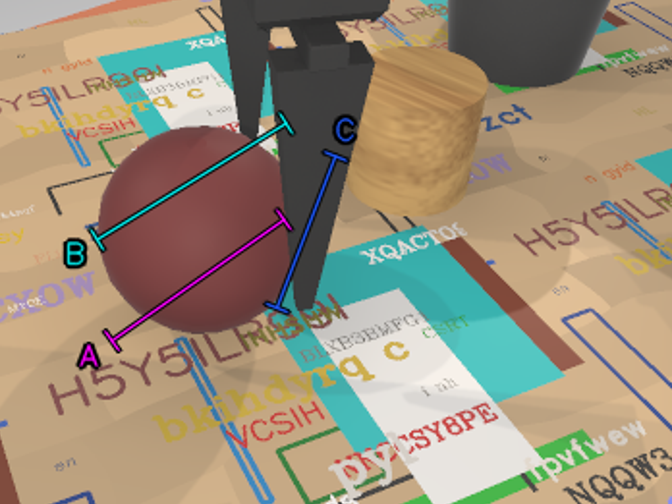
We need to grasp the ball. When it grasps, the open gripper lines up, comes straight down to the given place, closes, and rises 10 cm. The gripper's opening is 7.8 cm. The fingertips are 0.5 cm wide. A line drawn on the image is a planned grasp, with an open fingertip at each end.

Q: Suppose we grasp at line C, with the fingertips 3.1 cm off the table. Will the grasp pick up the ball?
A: No.
